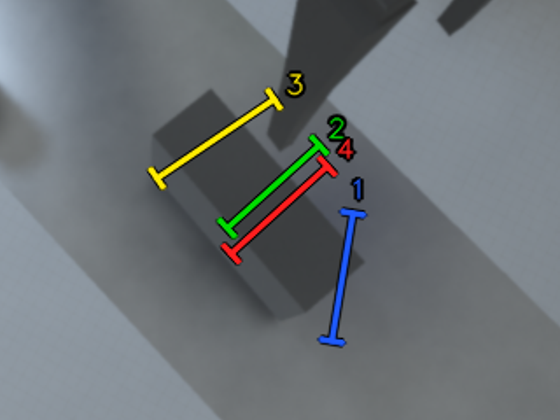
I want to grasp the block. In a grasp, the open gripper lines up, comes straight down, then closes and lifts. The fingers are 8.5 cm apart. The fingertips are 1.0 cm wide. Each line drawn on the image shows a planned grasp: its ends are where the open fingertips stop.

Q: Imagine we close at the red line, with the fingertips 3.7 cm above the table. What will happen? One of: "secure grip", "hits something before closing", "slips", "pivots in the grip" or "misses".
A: secure grip
